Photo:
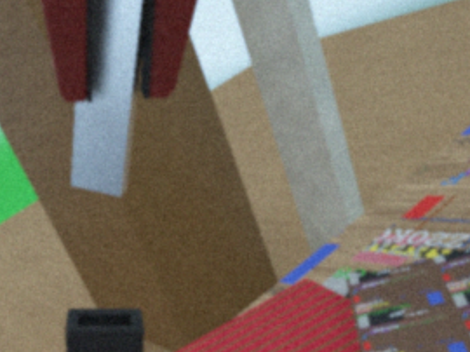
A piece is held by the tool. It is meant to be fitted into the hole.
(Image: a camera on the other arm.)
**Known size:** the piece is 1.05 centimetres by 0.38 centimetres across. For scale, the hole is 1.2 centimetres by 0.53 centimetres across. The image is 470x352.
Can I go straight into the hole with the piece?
Not yet. Tilt the piece's back end 5° left and 8° to the far side, pivoting on its tip. Roll it 19° counterclockwise, as seen from its back end. Shift the piece 0.1 cm right and 0.1 cm to the far side. Then guide it straight in.
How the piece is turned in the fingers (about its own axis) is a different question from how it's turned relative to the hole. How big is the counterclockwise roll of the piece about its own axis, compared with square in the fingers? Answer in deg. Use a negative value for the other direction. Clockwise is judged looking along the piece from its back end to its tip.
-28
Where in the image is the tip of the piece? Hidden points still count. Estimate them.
(98, 189)
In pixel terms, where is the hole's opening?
(104, 318)
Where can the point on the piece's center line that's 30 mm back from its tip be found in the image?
(112, 23)
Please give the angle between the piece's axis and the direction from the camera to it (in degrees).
67°
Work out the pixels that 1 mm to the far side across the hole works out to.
2.0
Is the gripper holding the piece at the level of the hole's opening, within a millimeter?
no
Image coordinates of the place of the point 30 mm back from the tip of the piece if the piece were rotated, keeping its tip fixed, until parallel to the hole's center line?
(98, 20)
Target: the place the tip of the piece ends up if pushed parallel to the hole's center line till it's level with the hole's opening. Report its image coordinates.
(99, 321)
